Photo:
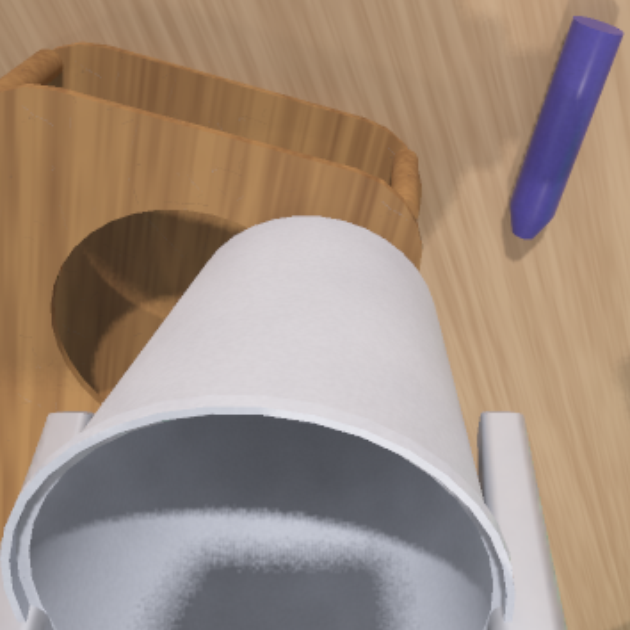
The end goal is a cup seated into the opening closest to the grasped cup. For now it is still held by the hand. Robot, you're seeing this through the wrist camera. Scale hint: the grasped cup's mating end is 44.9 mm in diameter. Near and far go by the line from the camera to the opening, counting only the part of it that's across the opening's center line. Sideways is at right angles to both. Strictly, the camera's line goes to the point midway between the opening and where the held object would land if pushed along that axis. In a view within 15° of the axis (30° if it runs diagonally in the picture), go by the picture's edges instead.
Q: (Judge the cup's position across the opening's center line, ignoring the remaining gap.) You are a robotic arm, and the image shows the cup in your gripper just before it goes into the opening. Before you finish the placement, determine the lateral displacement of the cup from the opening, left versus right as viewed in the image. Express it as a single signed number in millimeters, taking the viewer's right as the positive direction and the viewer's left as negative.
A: +20.5 mm

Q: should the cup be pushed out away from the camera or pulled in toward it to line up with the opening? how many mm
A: pushed out away from the camera, 9.9 mm
